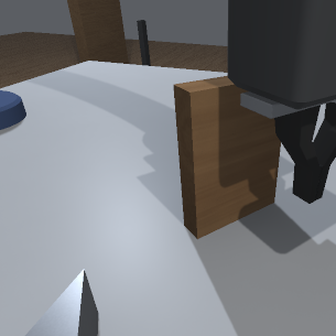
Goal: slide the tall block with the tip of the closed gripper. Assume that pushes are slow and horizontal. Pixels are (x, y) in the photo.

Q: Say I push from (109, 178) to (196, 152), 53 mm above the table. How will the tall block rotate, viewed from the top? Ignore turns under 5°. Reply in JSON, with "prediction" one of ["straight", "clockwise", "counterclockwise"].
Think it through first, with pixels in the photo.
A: In the photo, it goes mostly right.
The center of mass is at (233, 154). Projected to the push's height, it's at (233, 140).
The push's line passes through the center of mass.
Pushing right, through the center of mass, slides it with almost no turn.
Answer: {"prediction": "straight"}
